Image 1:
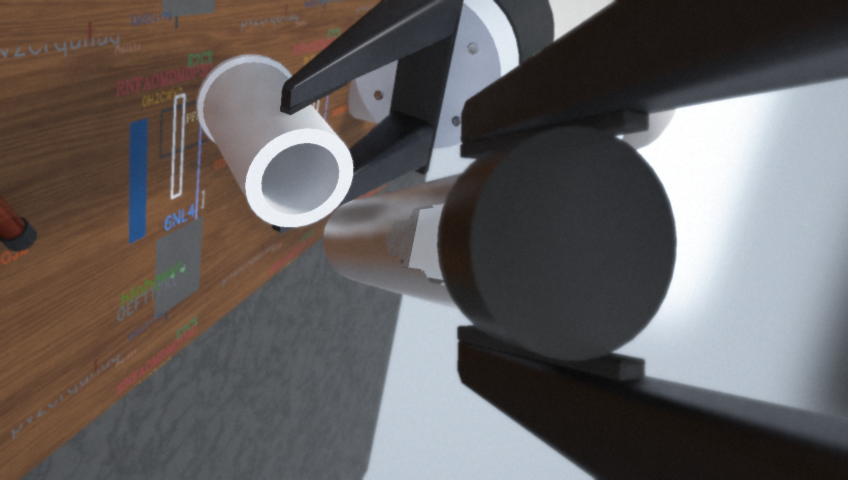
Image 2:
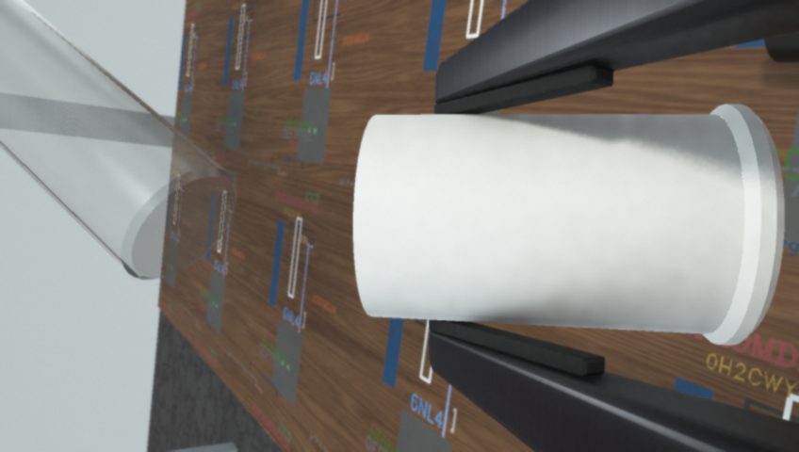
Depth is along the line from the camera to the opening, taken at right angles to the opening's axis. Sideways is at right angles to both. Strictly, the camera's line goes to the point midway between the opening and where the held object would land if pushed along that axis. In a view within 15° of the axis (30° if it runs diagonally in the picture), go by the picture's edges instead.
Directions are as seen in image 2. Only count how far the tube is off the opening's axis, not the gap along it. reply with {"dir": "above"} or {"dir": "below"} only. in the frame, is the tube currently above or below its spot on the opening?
{"dir": "below"}
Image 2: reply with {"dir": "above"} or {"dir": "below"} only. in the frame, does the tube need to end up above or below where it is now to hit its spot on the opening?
{"dir": "above"}
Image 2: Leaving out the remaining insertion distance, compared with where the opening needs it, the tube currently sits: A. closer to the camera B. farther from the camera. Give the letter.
A
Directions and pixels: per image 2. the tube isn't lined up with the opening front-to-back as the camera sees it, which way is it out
forward, toward the camera
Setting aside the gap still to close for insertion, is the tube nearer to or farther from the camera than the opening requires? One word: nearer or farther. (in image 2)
nearer
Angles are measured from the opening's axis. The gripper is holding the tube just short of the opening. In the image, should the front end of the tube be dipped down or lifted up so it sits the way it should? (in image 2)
up
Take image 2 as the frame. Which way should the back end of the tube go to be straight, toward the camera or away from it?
Toward the camera, by 13°.
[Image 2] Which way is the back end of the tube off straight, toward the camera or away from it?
Away from the camera, by 13°.
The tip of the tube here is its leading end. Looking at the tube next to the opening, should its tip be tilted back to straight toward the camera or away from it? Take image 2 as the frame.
Its tip should be tilted back away from the camera.
